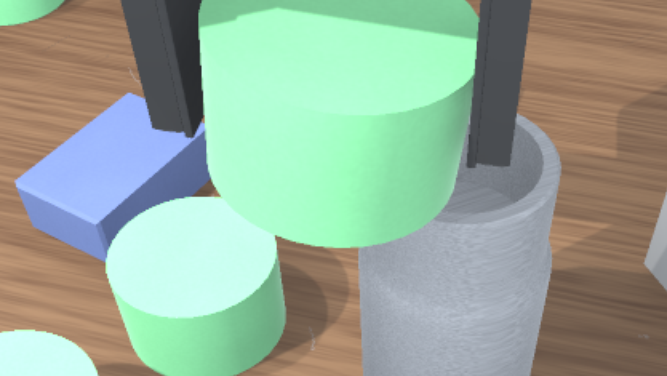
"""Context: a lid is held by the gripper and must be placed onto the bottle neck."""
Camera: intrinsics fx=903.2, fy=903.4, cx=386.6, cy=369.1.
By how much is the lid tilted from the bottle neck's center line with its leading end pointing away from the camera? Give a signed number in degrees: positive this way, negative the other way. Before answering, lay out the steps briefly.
If it were straight, the lid would be seen about 51° from end-on
It's seen about 50° from end-on
Its top leans 51 - 50 = 1° closer to the camera, so its leading end points farther from the camera
So: 1

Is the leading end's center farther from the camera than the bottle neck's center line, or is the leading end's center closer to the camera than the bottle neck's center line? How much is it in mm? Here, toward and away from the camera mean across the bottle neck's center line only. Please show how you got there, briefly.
Leading end at [333, 159], bottle neck at [462, 158]
Gap along the axis ≈ 8.9 mm
Pushed straight on, it lands at [336, 206]
Its miss has a component of 49.2 px closer to the camera
Scale that way ≈ 4.33 px/mm
Offset = 49.2 / 4.33 = 11.4 mm
So: 11.4 mm closer

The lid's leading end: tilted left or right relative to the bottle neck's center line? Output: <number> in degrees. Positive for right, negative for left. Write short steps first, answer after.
Leading end at [333, 159]
20 mm back along its center line: [343, 34]
If it were straight, that would be at [325, 32]
The difference has a component of 17.9 px right
At about 7.99 px/mm, that's 17.9 / 7.99 = 2.2 mm
Its top leans asin(2.2 / 20) = 6° that way, so its leading end points left
So: -6
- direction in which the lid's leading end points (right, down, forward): [-0.11, 0.60, 0.80]
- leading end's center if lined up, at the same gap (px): [466, 111]
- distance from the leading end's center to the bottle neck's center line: 22.4 mm
